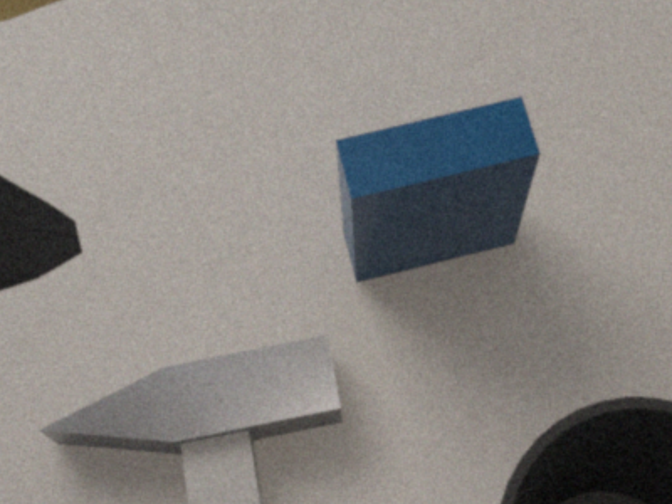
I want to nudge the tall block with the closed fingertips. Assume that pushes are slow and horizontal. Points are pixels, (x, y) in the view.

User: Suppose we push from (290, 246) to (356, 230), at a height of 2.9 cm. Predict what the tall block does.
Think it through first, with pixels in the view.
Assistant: In the view, it goes mostly right.
The center of mass is at (432, 196). Projected to the push's height, it's at (431, 212).
The push's line passes through the center of mass.
Pushing right, through the center of mass, slides it with almost no turn.
Answer: It slides along with almost no turn.
